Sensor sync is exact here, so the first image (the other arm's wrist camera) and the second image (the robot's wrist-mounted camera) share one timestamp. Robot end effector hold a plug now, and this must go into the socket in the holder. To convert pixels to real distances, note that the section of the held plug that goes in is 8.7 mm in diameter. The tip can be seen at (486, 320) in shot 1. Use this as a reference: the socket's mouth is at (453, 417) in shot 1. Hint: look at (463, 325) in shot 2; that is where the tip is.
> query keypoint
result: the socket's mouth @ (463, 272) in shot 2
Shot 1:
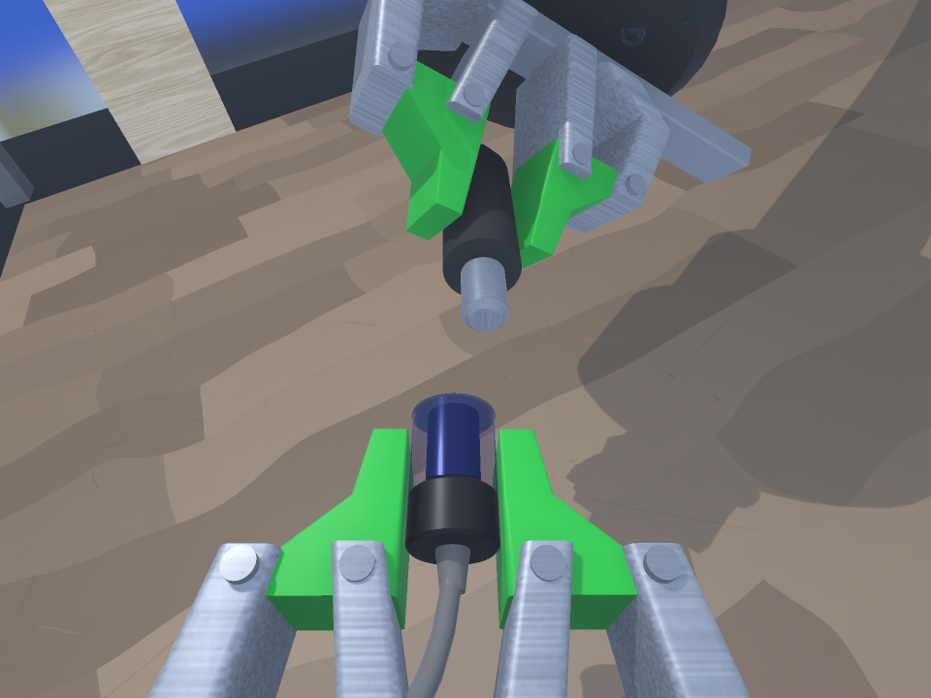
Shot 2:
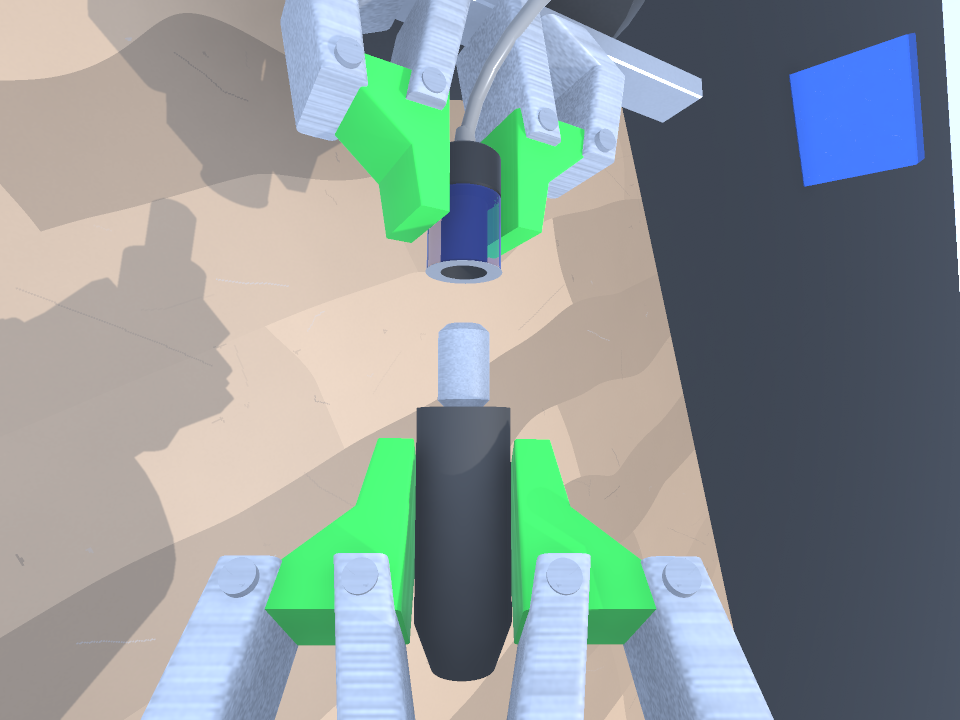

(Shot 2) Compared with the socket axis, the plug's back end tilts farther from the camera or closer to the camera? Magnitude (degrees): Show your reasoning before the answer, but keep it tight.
If it were straight, the plug would be seen about 78° from end-on
It's seen about 80° from end-on
Its back end leans 80 - 78 = 2° farther from the camera, so its tip points closer to the camera
=> Farther, 2°
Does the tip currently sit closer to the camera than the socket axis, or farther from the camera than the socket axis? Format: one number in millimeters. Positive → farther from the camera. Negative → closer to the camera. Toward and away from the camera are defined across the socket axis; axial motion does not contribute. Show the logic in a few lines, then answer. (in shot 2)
Shot 2: tip at (463, 325), socket at (463, 272)
Shot 1: tip at (486, 320), socket at (453, 417)
Let g be the gap along the axis, d the offset away from shot 2's camera, and s the offset to the right in shot 2
s ≈ 0.1 mm
In shot 2 it looks 8.9 mm out along the axis: 0.95 g + 0.3 d = 8.9
In shot 1 it looks 17.3 mm out along the axis: 0.84 g - 0.48 d + 0.25 s = 17.3
Solving: g = 13.4 mm, d = -12.6 mm
=> -12.6
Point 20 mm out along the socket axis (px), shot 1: (454, 334)
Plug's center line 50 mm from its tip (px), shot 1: (475, 172)
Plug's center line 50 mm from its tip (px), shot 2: (462, 634)
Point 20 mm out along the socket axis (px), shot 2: (463, 373)
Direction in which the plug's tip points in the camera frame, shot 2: [0.00, -0.99, 0.12]
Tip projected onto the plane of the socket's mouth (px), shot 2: (464, 250)
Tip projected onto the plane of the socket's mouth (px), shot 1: (488, 379)
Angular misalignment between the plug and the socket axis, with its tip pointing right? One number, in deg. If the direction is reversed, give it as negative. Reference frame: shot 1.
1
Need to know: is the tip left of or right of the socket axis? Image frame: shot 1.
Right
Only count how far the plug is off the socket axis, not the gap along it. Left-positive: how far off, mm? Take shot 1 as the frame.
-6.1 mm
